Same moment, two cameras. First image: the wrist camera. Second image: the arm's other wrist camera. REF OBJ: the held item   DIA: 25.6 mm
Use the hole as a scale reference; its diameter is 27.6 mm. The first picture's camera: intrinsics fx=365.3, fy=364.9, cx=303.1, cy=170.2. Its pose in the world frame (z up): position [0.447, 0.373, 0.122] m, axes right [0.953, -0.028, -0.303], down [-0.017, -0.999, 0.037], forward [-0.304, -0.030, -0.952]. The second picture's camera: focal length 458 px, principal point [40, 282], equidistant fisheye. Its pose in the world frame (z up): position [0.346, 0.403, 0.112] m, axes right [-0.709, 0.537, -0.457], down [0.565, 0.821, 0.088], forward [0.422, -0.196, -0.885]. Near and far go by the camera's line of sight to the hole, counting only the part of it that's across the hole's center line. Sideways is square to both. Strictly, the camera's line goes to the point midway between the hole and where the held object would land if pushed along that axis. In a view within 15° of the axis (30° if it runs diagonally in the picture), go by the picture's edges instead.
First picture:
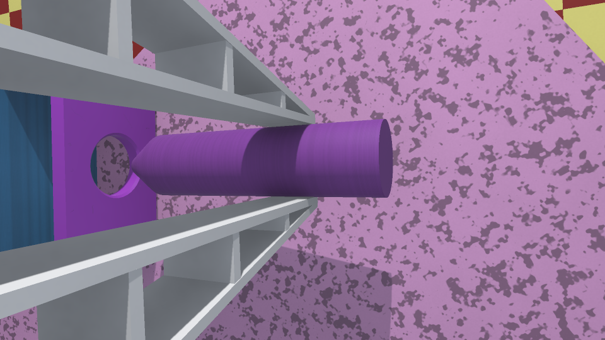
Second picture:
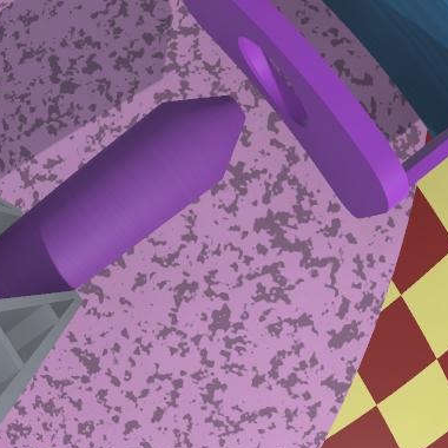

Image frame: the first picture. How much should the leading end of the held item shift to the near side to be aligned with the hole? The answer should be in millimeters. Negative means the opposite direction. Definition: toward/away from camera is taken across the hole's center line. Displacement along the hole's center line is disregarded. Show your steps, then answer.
The first picture: tip at [138, 165], hole at [118, 165]
The second picture: tip at [236, 107], hole at [273, 82]
Let g be the gap along the axis, d the offset away from the first picture's camera, and s the offset downward in the first picture
s ≈ 0.1 mm
In the first picture it looks 8.0 mm out along the axis: 0.71 g + 0.7 d = 8.0
In the second picture it looks 12.2 mm out along the axis: 0.97 g + 0.22 d + 0.05 s = 12.2
Solving: g = 13.0 mm, d = -1.7 mm
Answer: -1.7
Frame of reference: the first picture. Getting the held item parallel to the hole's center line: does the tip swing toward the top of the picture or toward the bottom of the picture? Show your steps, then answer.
Tip at [138, 165]
50 mm back along its center line: [235, 163]
If it were straight, that would be at [241, 167]
The difference has a component of 4.2 px toward the top of the picture
At about 2.55 px/mm, that's 4.2 / 2.55 = 1.6 mm
Its rear end leans asin(1.6 / 50) = 2° that way, so its tip points toward the bottom of the picture
Answer: Up
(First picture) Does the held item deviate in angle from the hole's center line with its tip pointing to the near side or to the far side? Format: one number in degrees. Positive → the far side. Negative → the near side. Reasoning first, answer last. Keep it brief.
Tip at [138, 165]
50 mm back along its center line: [235, 163]
If it were straight, that would be at [241, 167]
The difference has a component of 5.6 px to the near side
At about 1.21 px/mm, that's 5.6 / 1.21 = 4.6 mm
Its rear end leans asin(4.6 / 50) = 5° that way, so its tip points to the far side
Answer: 5
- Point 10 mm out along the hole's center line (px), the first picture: [136, 165]
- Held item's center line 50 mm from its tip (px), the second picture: [92, 219]
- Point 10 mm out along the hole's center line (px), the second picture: [245, 102]
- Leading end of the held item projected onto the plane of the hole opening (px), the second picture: [273, 79]
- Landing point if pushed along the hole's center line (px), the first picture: [115, 165]
